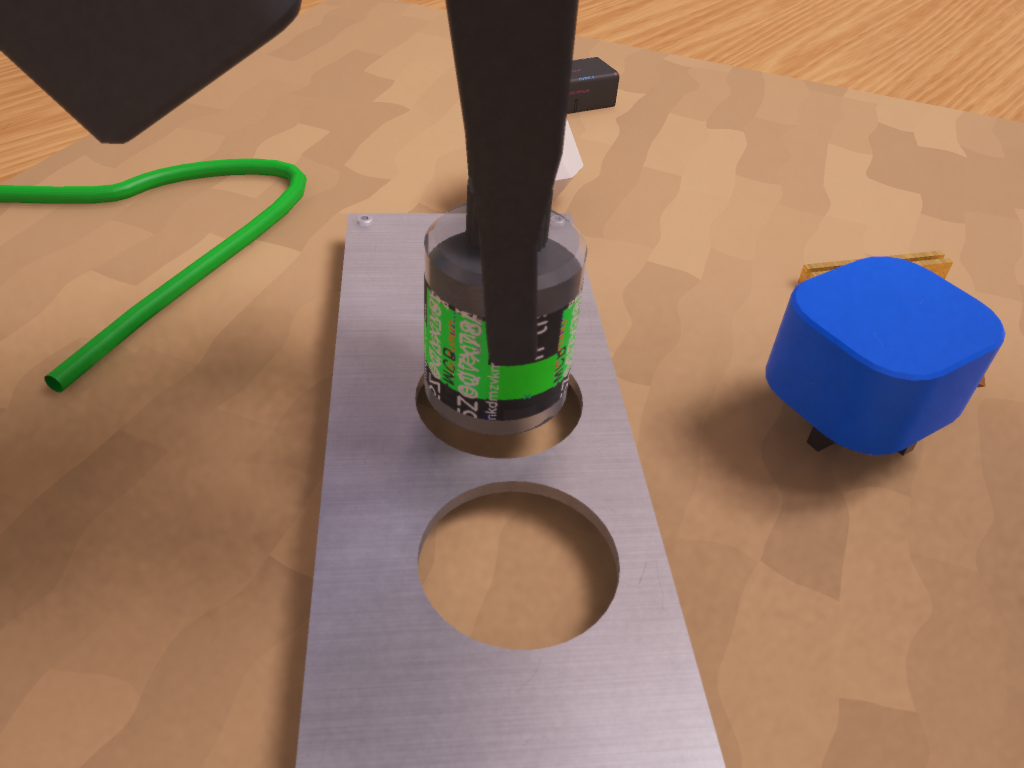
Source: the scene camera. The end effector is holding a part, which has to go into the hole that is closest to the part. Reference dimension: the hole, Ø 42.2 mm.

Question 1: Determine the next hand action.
It's lined up and straight, so guide it straight in.
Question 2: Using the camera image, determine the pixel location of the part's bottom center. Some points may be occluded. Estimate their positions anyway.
(495, 389)
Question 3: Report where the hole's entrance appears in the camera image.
(499, 396)
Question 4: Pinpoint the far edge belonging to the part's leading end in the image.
(498, 350)
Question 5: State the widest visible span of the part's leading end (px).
125 px
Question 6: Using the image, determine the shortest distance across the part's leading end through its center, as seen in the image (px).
85 px
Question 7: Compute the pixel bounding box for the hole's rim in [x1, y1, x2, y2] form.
[415, 343, 582, 458]
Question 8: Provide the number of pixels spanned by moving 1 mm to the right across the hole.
4.0
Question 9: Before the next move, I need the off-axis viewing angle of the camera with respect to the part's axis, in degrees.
47°
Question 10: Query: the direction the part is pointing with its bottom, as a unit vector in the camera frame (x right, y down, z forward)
[-0.07, 0.74, 0.67]
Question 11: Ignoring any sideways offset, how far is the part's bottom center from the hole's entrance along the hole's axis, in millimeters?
2.3 mm
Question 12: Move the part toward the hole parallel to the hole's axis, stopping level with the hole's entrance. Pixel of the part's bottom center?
(495, 396)
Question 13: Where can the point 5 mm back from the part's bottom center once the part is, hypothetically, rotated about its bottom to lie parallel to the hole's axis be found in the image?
(496, 375)
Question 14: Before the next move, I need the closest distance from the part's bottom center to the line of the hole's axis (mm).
1.1 mm
